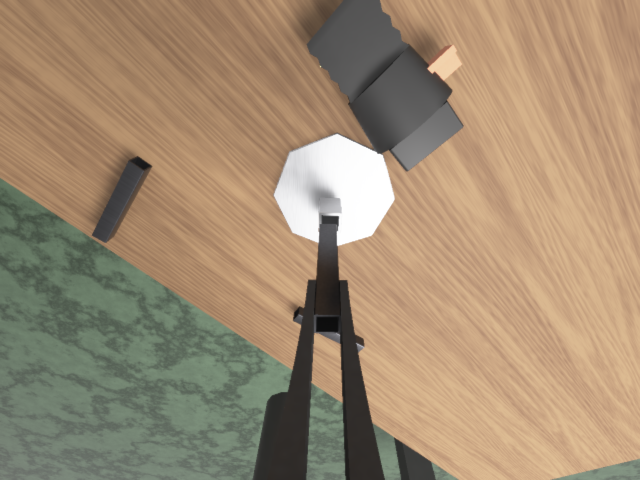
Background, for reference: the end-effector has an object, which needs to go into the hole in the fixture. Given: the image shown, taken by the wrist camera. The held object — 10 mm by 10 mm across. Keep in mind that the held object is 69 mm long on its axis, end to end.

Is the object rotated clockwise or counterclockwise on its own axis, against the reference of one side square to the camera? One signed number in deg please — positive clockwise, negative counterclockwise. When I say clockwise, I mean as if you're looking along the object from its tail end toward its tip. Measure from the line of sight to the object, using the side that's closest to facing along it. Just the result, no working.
0
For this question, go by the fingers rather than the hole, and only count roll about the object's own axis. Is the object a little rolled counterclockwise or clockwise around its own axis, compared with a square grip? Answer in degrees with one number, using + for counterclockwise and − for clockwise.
0
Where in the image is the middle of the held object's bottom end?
(327, 231)
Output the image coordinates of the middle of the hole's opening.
(330, 223)
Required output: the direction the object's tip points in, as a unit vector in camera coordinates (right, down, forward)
[0.03, -0.53, 0.85]
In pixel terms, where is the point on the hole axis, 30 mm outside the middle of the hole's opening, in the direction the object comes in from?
(330, 251)
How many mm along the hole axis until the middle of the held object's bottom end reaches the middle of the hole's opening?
8 mm
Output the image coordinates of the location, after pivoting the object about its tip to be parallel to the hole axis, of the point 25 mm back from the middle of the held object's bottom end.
(327, 256)
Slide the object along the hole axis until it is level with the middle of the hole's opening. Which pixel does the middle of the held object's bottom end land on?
(328, 224)
